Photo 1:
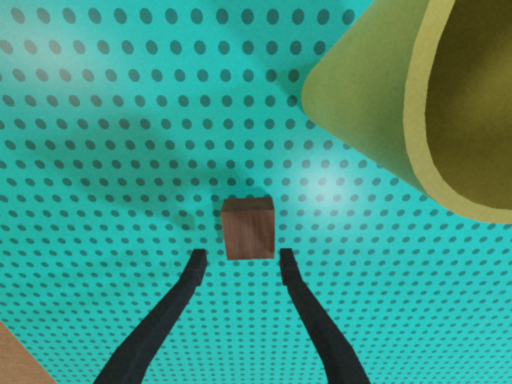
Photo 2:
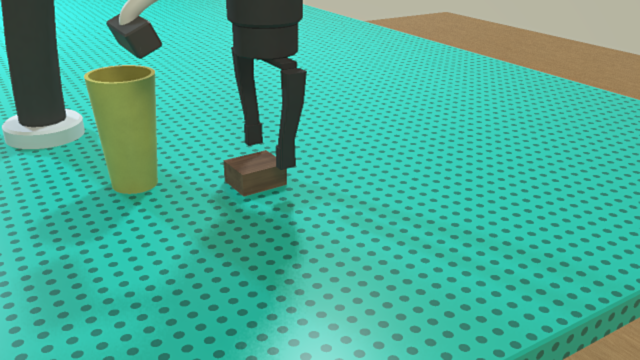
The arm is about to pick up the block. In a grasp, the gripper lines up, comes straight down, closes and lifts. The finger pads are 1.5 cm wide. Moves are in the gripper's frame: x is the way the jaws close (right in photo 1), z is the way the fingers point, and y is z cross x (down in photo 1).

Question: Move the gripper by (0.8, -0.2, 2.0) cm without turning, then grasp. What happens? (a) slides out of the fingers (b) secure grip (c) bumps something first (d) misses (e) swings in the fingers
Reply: b

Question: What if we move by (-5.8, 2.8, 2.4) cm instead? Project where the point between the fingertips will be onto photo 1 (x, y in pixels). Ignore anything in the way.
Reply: (187, 260)

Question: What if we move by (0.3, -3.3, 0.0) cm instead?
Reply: (246, 222)
